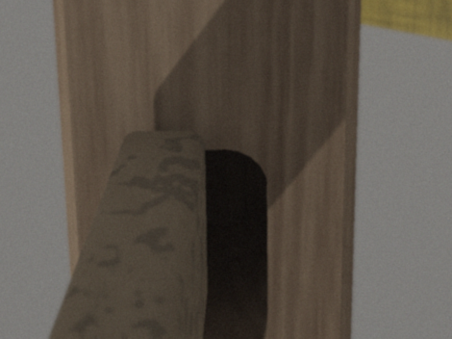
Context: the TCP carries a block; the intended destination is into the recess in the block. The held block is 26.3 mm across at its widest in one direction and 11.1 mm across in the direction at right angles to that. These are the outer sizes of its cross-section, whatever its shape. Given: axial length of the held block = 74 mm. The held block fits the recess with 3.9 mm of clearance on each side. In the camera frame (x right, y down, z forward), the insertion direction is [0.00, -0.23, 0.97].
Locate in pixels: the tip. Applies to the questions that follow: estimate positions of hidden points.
(166, 218)
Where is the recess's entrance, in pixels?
(202, 259)
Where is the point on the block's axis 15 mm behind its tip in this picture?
(151, 286)
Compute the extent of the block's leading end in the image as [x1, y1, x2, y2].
[125, 132, 205, 299]
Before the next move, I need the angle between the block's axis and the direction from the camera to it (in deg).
32
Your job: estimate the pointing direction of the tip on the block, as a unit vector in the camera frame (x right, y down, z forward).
[-0.01, -0.23, 0.97]
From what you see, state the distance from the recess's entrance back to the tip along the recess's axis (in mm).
2.7
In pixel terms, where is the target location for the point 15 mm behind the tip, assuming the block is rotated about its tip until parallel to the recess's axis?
(151, 286)
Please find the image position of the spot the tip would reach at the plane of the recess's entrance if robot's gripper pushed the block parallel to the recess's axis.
(168, 207)
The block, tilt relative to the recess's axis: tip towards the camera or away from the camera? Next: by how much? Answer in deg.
0°
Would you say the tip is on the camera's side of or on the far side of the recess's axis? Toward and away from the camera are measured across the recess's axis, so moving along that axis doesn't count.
Camera's side
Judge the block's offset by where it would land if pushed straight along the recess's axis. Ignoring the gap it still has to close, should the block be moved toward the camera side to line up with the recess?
No
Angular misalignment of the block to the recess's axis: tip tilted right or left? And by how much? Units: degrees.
0°
